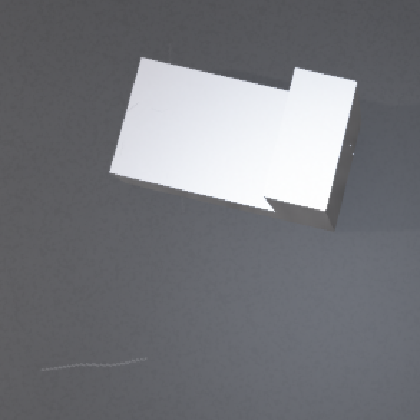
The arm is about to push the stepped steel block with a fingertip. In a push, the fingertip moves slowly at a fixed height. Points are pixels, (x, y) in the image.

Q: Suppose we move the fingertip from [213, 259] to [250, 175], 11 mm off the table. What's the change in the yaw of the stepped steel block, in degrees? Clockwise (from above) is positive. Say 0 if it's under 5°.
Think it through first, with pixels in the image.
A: In the image, it goes mostly up.
The center of mass is at [259, 147].
The push's line passes through the center of mass.
Pushing up, through the center of mass, slides it with almost no turn.
Answer: 0
